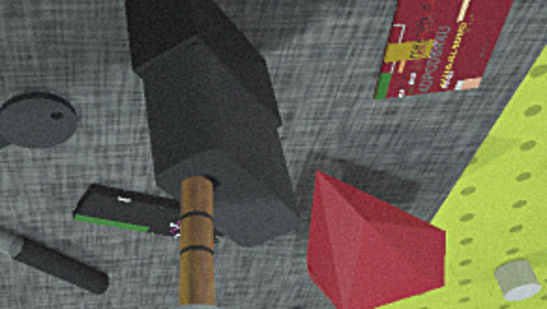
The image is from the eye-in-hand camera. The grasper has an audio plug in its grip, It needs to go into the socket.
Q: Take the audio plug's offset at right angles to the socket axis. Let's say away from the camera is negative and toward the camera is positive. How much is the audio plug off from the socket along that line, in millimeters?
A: +24.9 mm

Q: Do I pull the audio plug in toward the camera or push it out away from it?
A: Push it out away from the camera, 24.9 mm.

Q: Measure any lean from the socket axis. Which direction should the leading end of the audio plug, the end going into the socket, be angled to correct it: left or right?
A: left

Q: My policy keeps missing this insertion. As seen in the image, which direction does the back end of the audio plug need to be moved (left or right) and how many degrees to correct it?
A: Right, 8 degrees

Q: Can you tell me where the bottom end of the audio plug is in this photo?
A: [196, 182]

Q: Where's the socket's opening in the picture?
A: [205, 184]

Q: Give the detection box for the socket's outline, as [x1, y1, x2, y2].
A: [191, 176, 218, 192]

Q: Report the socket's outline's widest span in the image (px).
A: 28 px

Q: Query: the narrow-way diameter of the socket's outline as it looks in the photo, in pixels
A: 16 px

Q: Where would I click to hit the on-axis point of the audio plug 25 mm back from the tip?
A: [196, 294]

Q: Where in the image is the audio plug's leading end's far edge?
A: [197, 188]

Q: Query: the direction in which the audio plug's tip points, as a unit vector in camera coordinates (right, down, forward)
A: [0.00, -0.77, 0.63]

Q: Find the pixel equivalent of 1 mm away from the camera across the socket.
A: 2.3

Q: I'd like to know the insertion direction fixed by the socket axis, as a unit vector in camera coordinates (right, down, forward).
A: [-0.13, -0.78, 0.61]

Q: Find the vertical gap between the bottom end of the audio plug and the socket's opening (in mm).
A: 16.0 mm

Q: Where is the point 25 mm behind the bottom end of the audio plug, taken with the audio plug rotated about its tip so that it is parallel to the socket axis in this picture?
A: [215, 295]

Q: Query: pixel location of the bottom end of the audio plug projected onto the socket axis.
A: [214, 242]

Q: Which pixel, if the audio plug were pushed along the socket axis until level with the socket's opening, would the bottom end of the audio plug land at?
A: [186, 121]
